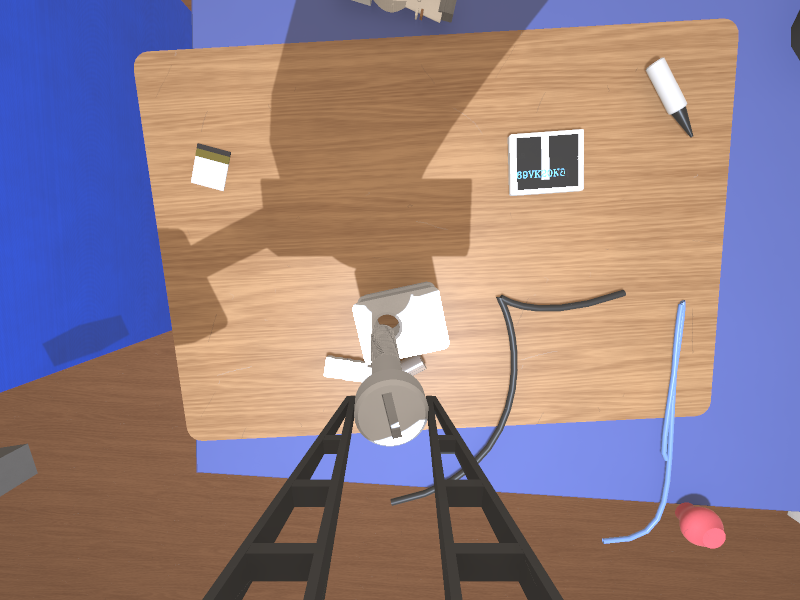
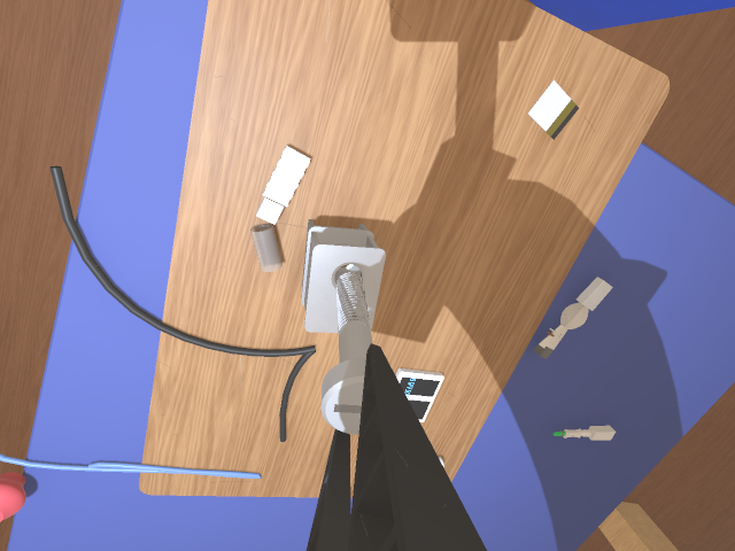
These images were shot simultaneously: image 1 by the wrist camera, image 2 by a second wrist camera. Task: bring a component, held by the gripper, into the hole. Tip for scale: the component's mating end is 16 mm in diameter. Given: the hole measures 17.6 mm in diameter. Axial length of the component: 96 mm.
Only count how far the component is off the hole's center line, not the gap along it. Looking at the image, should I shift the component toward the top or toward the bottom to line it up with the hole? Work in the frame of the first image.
Shift it toward the top of the image.

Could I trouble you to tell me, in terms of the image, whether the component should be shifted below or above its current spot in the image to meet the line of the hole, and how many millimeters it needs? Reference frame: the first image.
Above, 3 mm

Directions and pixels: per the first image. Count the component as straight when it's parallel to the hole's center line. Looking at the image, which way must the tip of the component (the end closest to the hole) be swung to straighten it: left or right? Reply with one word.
right

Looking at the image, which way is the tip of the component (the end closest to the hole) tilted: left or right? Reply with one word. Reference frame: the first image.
left

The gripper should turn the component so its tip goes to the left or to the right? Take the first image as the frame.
So the tip goes to the right.

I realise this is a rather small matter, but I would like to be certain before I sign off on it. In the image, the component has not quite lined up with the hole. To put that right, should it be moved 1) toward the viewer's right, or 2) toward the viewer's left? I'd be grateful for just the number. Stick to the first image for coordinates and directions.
1

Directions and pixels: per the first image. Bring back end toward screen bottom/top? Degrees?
Toward screen top, 6°
